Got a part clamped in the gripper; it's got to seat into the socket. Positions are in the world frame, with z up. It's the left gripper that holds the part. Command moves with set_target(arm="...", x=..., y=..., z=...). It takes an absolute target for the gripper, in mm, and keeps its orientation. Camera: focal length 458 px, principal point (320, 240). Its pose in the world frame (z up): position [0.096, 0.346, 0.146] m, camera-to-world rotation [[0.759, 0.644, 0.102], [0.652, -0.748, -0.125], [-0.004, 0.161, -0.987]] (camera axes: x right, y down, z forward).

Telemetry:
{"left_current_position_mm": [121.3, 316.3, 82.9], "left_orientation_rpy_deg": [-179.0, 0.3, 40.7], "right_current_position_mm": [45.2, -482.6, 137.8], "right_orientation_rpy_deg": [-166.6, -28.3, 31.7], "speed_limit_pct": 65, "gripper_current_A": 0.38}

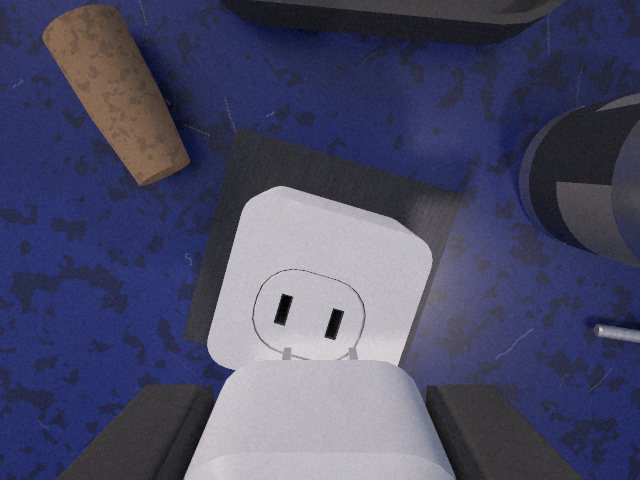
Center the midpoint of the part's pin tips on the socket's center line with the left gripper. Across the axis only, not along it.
set_target(arm="left", x=117.5, y=316.6, z=82.9)
